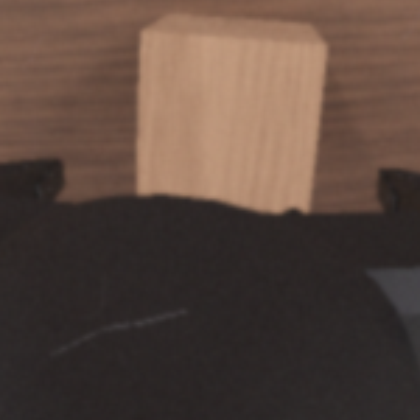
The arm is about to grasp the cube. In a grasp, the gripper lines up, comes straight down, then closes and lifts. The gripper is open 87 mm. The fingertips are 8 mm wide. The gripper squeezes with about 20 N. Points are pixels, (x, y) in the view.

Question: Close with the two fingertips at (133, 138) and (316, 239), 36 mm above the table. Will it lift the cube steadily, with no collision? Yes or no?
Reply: No
